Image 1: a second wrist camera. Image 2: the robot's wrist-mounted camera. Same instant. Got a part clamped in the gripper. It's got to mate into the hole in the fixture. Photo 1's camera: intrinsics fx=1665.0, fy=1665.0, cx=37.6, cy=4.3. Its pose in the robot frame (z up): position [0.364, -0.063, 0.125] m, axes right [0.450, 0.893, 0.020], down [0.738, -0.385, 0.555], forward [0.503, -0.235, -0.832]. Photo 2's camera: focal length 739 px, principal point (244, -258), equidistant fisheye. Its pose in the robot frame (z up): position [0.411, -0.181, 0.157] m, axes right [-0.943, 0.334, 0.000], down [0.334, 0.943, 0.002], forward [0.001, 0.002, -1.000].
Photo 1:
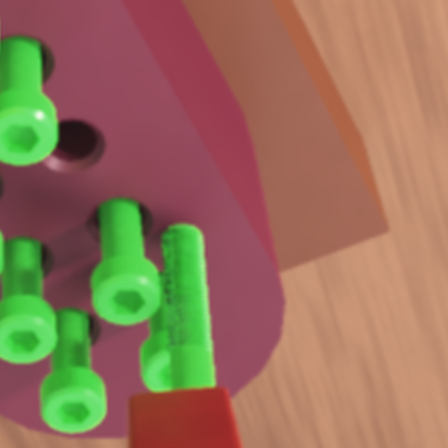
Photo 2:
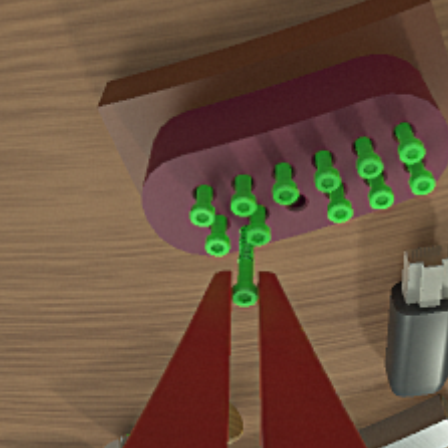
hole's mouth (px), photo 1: (71, 145)
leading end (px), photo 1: (181, 238)
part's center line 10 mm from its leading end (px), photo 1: (188, 339)
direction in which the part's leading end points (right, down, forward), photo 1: [0.02, -0.58, 0.82]
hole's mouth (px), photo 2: (296, 202)
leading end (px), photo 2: (247, 230)
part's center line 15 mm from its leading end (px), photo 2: (245, 274)
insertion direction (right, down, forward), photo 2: [0.00, 0.00, 1.00]
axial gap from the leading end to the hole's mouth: 0.2 mm
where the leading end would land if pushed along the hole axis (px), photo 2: (247, 229)
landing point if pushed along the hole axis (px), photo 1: (181, 236)
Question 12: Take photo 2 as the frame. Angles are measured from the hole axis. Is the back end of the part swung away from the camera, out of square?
No
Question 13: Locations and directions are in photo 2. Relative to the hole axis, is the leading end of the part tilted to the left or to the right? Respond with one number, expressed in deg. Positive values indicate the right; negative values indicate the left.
+1
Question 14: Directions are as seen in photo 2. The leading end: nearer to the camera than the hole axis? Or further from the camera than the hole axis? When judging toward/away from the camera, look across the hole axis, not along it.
further
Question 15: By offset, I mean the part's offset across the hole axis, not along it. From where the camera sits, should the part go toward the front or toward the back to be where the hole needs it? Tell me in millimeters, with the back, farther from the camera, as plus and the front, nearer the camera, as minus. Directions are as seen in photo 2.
-6.5 mm
